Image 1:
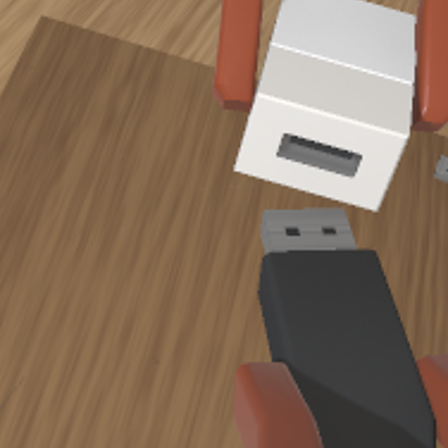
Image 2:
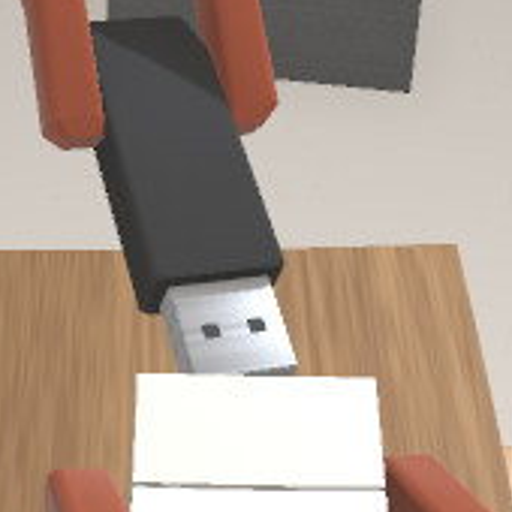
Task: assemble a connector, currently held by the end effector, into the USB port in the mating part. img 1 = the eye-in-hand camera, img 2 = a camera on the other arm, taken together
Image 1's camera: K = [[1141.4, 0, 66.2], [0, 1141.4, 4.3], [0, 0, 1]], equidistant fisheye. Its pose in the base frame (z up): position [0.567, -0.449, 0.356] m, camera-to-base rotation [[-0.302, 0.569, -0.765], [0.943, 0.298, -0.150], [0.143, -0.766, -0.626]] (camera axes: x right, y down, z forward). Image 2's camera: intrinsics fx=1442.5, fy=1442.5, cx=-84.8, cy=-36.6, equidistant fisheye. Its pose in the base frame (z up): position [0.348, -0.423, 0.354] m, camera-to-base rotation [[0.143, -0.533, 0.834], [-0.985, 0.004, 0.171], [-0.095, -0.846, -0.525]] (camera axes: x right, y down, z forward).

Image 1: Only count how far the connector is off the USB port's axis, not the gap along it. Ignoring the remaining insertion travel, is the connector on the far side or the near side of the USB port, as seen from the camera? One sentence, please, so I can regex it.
It is on the far side.
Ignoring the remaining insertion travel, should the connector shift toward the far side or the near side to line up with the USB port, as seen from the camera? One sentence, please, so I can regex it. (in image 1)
It should shift toward the near side.
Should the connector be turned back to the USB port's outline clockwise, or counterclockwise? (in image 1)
clockwise
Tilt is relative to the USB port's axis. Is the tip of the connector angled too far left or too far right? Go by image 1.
Too far left
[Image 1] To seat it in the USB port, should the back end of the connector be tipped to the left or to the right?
left
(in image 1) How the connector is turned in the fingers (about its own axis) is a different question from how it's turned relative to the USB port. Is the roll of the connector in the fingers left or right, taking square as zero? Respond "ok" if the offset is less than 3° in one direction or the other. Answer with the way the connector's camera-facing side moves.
ok
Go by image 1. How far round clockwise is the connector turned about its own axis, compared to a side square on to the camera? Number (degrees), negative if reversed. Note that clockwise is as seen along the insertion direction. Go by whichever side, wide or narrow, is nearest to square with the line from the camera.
19.7
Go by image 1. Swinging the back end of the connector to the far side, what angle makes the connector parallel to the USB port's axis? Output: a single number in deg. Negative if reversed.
8.3
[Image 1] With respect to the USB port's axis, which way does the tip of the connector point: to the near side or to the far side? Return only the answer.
far side
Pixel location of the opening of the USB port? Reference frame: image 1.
(319, 155)
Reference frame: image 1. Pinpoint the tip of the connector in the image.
(302, 220)
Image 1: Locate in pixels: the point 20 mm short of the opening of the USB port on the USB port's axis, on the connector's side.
(301, 248)
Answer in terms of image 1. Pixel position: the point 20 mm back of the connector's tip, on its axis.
(327, 309)
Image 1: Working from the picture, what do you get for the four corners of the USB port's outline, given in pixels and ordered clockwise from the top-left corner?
(283, 132), (363, 155), (354, 178), (275, 156)
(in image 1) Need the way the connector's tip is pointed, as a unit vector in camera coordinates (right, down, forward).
[0.00, -0.43, 0.91]
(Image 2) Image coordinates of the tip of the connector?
(242, 383)
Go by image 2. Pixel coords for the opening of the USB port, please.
(249, 420)
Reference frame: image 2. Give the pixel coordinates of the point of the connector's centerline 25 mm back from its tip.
(184, 197)
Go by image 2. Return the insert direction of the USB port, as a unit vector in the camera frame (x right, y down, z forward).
[-0.14, 0.59, -0.80]
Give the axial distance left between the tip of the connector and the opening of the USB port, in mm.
8.9 mm
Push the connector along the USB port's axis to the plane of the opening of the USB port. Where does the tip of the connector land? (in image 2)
(243, 450)
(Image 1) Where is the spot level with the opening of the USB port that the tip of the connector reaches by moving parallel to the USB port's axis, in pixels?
(310, 181)
